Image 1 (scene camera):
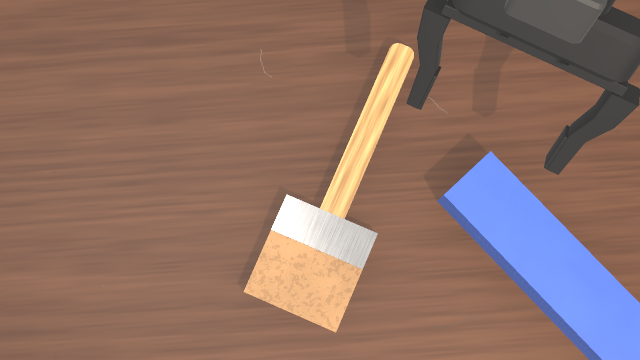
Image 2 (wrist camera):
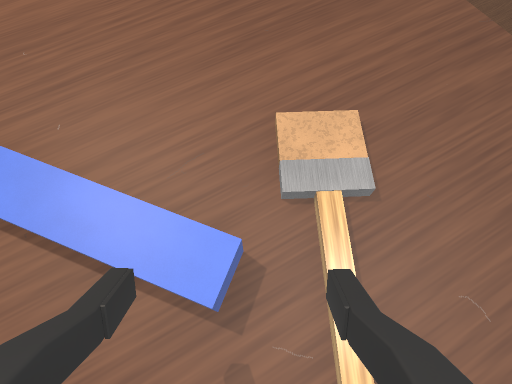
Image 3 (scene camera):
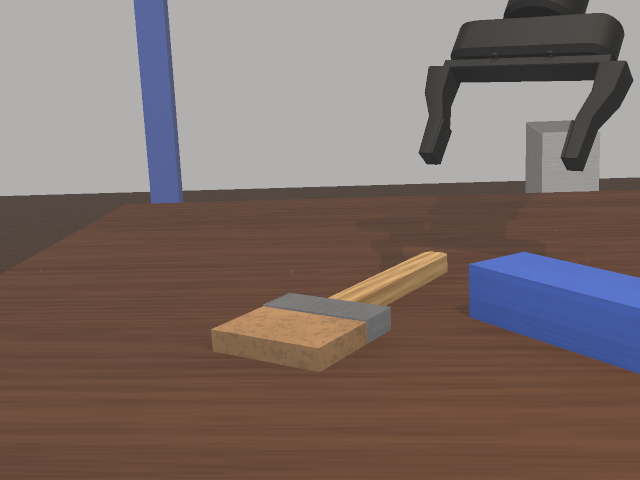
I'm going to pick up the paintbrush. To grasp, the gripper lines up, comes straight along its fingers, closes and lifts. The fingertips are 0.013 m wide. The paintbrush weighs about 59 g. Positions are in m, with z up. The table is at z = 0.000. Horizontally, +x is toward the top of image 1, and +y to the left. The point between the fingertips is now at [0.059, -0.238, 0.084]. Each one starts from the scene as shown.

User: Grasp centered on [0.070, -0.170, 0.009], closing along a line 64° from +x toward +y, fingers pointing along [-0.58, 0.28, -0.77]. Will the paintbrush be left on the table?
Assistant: No

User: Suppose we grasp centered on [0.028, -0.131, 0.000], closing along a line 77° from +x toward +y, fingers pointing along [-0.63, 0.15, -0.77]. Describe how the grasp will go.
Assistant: A finger hits the table on the way in.

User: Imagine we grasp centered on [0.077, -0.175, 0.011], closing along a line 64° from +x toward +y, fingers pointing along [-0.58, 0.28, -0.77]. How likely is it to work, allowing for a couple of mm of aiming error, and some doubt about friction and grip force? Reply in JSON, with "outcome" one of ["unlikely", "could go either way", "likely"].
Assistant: {"outcome": "likely"}

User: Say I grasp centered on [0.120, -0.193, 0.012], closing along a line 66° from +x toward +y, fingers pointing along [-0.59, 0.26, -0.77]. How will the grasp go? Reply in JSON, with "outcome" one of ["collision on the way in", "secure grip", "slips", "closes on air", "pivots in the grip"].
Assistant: {"outcome": "secure grip"}

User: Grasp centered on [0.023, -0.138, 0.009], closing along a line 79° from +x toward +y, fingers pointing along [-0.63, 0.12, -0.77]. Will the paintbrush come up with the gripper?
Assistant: Yes.

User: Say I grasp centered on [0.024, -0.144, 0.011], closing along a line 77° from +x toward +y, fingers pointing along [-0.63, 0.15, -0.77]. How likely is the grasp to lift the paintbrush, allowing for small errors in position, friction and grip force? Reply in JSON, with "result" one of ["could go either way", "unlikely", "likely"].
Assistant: {"result": "likely"}
